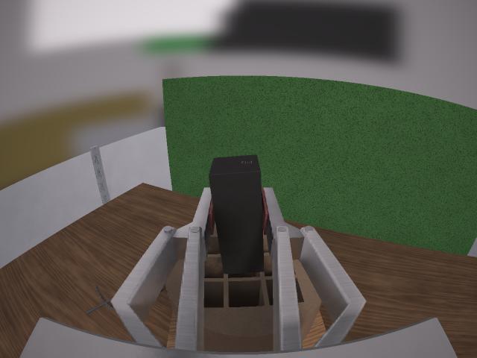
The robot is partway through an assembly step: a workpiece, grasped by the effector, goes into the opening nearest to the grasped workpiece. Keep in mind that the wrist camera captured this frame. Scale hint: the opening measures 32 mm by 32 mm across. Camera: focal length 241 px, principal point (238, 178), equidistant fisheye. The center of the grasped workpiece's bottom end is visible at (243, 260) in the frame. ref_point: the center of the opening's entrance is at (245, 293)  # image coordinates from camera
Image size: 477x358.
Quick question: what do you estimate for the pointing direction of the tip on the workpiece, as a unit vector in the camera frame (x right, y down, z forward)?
[0.08, 0.91, 0.41]
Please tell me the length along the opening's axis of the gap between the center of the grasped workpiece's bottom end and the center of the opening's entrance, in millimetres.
44 mm
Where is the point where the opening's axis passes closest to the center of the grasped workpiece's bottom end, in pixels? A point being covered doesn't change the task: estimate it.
(246, 259)
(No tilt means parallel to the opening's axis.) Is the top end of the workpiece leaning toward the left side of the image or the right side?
Left side
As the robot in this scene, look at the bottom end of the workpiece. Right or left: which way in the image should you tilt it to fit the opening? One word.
left
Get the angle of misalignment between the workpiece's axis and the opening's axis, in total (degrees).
4 degrees
